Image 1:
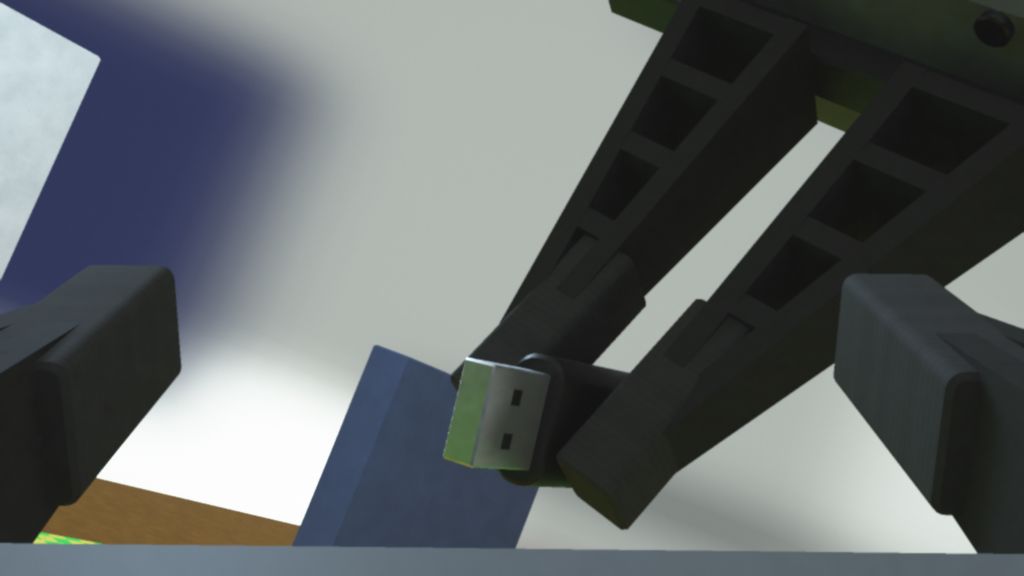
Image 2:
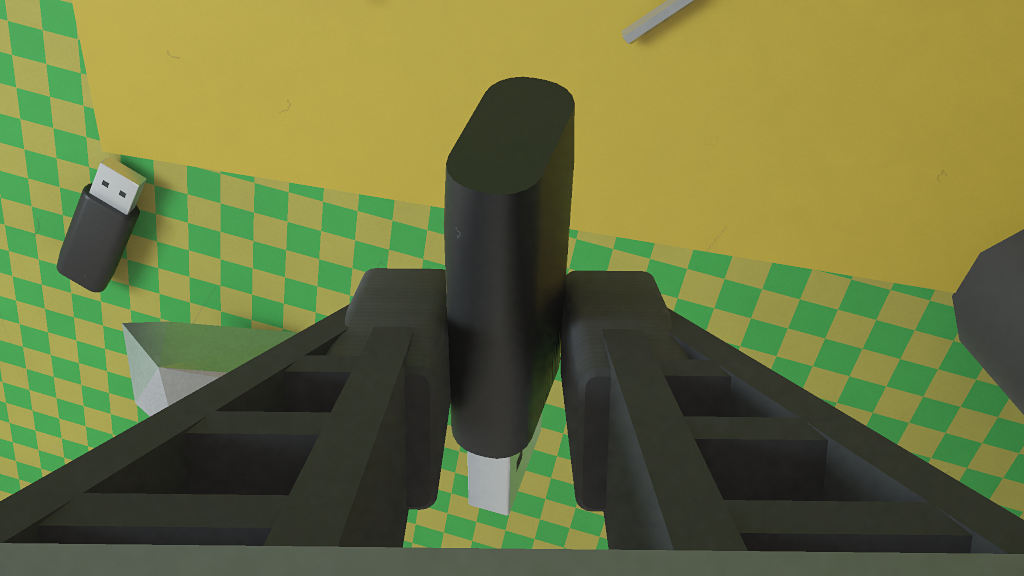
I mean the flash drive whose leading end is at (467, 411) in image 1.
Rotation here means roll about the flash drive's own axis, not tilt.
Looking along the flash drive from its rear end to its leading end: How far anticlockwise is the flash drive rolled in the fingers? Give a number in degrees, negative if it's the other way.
-17

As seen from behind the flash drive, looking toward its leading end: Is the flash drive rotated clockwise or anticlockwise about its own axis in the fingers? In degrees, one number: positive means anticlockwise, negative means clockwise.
-17
